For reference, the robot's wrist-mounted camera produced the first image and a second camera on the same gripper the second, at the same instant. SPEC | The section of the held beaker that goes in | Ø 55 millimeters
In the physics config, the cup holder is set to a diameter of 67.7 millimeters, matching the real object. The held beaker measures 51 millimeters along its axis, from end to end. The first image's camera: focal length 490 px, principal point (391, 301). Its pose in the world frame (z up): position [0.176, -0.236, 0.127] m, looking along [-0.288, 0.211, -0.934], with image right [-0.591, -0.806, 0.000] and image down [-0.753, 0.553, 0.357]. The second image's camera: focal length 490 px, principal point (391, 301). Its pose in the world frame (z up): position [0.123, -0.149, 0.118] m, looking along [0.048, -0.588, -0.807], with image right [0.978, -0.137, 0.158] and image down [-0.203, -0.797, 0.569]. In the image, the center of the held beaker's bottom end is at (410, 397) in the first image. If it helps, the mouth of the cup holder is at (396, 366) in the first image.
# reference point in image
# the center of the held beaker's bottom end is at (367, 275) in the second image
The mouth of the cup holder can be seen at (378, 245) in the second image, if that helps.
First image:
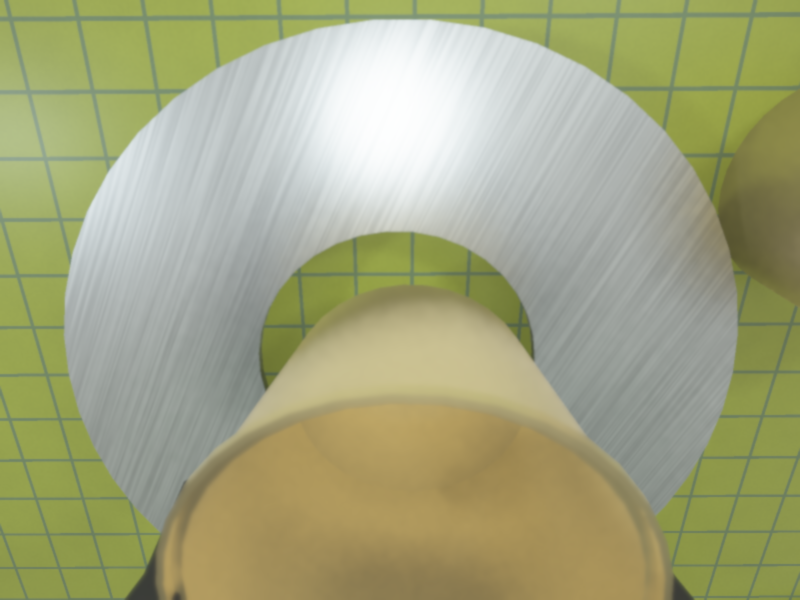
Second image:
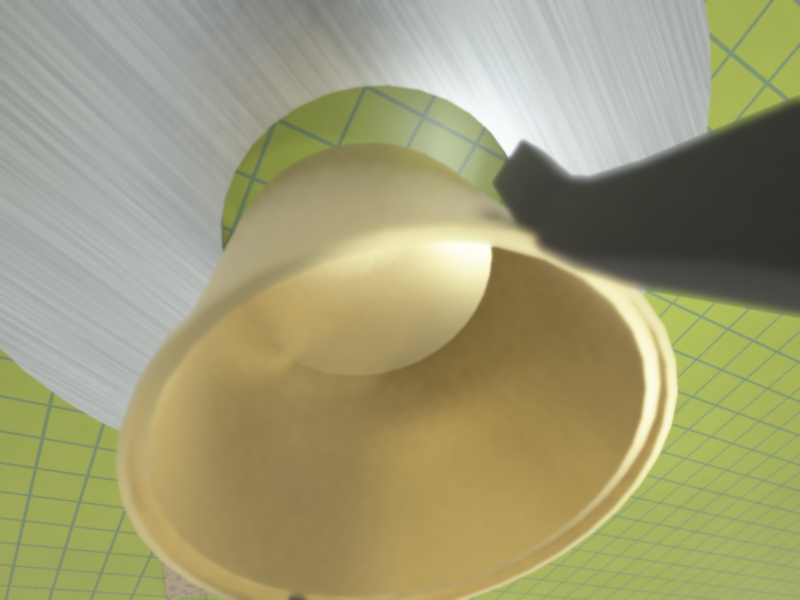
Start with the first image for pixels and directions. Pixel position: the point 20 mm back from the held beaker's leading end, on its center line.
(409, 455)
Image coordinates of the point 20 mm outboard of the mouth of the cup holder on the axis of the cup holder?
(397, 412)
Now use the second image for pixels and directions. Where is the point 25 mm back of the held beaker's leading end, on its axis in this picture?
(384, 348)
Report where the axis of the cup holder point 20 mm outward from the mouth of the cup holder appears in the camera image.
(392, 294)
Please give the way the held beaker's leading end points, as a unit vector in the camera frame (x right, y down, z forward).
[-0.16, -0.53, 0.83]
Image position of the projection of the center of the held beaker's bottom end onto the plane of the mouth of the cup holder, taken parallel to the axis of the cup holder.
(362, 252)
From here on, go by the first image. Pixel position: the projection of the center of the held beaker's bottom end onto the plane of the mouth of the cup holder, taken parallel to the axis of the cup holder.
(408, 375)
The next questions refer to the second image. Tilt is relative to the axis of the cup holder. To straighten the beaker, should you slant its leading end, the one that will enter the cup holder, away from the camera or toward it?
toward
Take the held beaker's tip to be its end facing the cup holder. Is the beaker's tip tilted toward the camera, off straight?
No.
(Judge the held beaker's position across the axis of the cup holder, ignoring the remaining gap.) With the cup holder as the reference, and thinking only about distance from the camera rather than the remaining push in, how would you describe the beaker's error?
Further from the camera than the target
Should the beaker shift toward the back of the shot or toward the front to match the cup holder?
Toward the front
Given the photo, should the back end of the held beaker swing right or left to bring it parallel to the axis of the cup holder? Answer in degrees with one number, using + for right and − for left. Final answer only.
-1
